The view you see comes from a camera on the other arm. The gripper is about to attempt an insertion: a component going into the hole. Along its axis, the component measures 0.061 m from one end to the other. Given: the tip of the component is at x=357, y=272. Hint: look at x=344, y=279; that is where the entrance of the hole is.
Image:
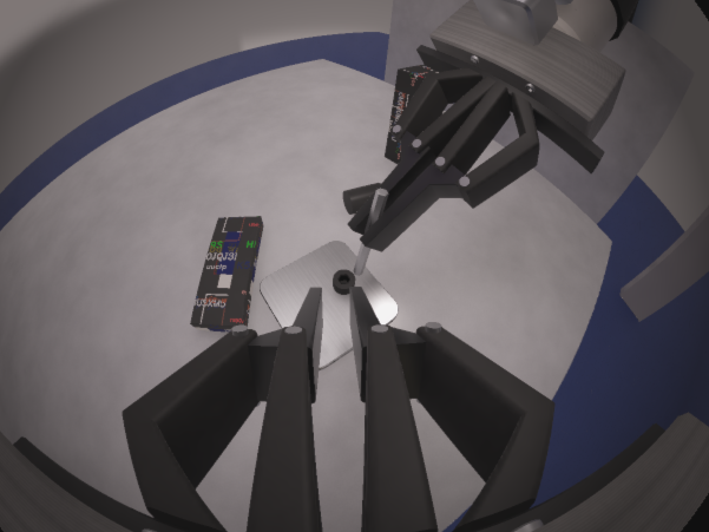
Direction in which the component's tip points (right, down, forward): [-0.14, 0.64, 0.75]
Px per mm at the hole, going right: 1.6
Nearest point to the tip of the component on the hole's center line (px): x=344, y=276
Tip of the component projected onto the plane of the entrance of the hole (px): x=357, y=274
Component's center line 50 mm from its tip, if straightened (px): x=366, y=217
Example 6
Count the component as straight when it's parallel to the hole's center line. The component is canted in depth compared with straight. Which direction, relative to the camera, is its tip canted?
Toward the camera
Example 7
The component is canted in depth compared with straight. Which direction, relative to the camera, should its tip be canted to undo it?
Away from the camera
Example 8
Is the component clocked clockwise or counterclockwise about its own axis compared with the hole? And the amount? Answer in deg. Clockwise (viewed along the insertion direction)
Can't tell exactly from this view: probably between 42° clockwise and 9° clockwise. I'd look again from closer, or from another side.
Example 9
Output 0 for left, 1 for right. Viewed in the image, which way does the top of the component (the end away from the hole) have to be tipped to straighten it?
0
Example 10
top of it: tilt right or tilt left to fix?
left
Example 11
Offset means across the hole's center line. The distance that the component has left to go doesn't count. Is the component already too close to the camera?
No
